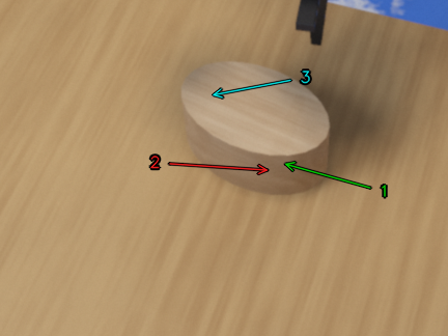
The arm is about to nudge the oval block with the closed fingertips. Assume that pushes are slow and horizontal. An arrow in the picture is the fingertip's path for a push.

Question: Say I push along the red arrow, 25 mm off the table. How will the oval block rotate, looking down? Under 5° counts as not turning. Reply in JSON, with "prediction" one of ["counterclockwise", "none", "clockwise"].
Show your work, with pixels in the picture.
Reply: The push goes from [169, 163] to [266, 170].
In the picture, it goes mostly right.
The center of mass is at [255, 127].
The push's line passes below the center of mass.
Pushing right, below the center of mass, turns it counterclockwise.
Answer: {"prediction": "counterclockwise"}
